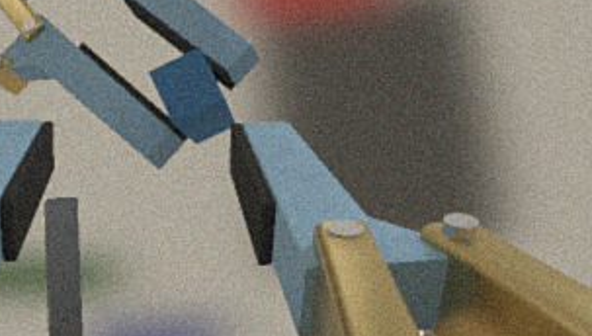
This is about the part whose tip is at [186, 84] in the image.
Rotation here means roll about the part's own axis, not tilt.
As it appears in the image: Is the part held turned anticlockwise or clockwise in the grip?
clockwise

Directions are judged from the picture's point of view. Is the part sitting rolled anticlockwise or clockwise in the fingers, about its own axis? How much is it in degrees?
clockwise, 22.5 degrees

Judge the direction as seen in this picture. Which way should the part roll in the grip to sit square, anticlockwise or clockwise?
anticlockwise
